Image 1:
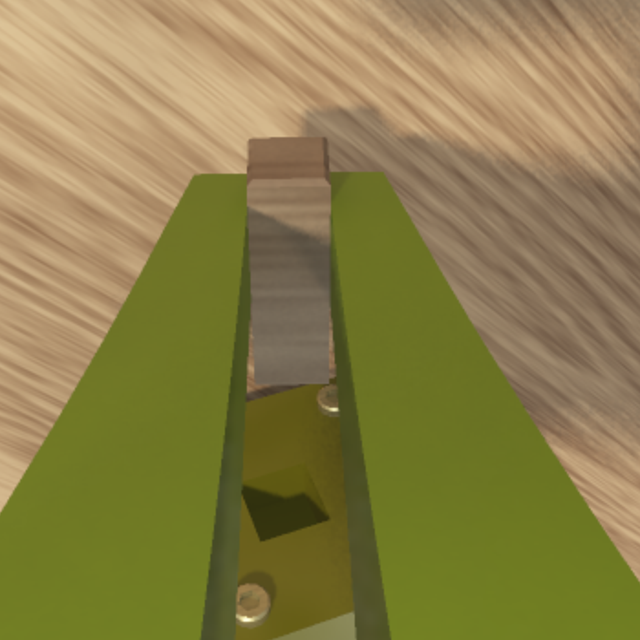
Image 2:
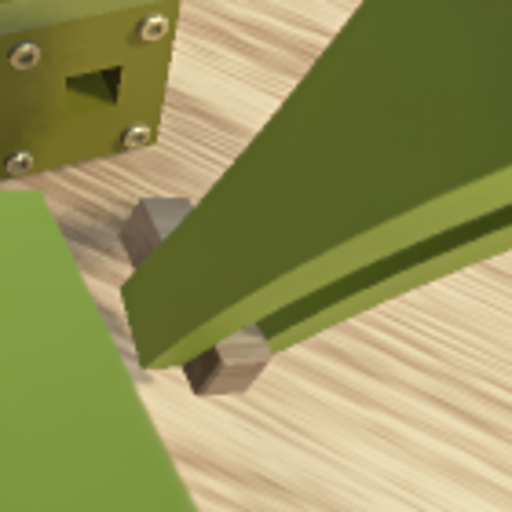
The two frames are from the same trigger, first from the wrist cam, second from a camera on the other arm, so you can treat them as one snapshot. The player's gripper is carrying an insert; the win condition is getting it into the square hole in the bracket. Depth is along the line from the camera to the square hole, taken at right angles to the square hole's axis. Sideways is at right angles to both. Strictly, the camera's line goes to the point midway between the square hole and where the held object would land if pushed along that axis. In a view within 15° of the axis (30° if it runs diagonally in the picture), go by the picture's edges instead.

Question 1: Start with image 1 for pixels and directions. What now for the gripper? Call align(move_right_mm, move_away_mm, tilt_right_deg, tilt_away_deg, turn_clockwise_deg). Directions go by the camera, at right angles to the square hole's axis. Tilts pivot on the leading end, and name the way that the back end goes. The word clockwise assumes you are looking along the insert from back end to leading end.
align(-1.6, 1.3, 0, 0, -19)
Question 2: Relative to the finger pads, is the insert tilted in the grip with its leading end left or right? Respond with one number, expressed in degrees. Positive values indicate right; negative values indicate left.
0
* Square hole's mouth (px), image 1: (283, 501)
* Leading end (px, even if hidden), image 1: (291, 360)
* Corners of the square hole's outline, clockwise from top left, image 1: (237, 483), (304, 462), (330, 519), (260, 542)
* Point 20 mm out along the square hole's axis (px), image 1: (281, 412)
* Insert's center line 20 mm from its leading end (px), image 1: (289, 249)
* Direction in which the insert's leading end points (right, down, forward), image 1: [0.02, 0.84, 0.54]
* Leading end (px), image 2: (151, 213)
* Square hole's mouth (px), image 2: (92, 91)
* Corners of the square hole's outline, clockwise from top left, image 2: (66, 77), (122, 65), (116, 105), (62, 117)
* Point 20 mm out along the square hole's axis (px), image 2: (131, 168)
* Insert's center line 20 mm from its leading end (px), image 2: (197, 305)
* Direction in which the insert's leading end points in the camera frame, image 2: [-0.29, -0.71, 0.64]
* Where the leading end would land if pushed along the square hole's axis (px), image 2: (87, 86)
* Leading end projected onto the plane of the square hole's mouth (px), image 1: (293, 507)
